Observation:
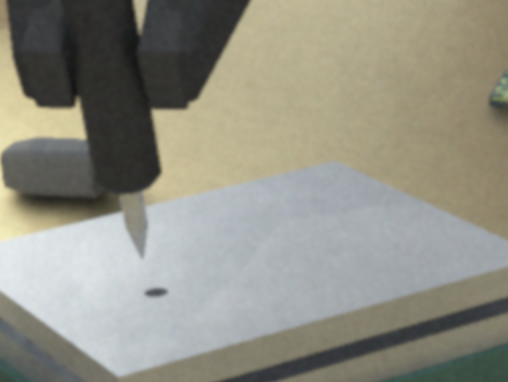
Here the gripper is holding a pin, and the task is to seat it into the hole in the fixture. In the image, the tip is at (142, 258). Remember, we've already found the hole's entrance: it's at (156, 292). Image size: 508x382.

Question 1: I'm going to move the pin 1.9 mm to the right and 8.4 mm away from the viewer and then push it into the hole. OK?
No. Tilt the pin's tail end 4° to the right, pivoting on its tip. Then make that move, and push it straight in.
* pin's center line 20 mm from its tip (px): (124, 155)
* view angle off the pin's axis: 71°
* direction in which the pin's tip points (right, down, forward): [0.10, 0.88, 0.47]
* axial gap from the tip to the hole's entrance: 10.3 mm
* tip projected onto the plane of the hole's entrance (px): (147, 309)
